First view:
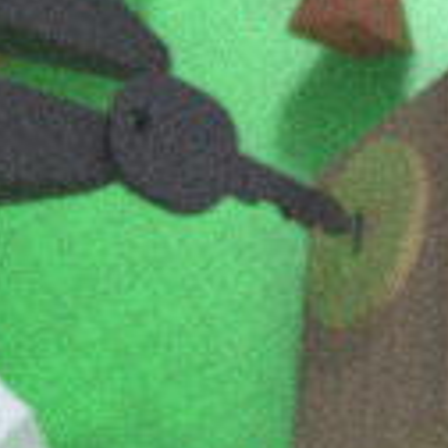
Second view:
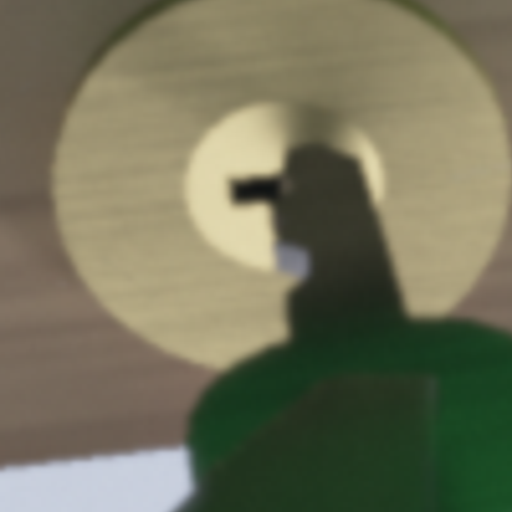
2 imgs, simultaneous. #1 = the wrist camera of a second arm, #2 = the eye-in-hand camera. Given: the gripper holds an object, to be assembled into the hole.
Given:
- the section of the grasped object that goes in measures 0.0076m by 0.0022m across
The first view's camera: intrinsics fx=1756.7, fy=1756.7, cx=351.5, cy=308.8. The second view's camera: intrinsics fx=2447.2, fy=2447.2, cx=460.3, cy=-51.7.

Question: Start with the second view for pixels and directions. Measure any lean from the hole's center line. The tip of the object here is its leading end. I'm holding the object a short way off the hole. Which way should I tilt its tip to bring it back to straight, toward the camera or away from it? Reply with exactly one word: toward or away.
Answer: away

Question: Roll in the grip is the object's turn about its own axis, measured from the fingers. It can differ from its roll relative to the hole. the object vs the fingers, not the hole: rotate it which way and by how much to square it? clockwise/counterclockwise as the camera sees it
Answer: clockwise, 6°

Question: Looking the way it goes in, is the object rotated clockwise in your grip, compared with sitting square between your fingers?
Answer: No

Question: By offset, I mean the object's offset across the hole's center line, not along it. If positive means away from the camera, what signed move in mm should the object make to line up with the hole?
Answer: +2.6 mm

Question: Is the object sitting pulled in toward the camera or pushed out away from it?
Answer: Pulled in toward the camera, 2.6 mm.

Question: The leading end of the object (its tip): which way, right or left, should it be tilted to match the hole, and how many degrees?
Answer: Right, 6°

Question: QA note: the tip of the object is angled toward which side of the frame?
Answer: Left

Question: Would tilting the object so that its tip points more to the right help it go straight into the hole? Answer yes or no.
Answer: yes

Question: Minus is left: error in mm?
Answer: 1.4 mm

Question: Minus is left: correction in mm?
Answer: -1.4 mm

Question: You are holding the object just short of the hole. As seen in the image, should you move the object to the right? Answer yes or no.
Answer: No
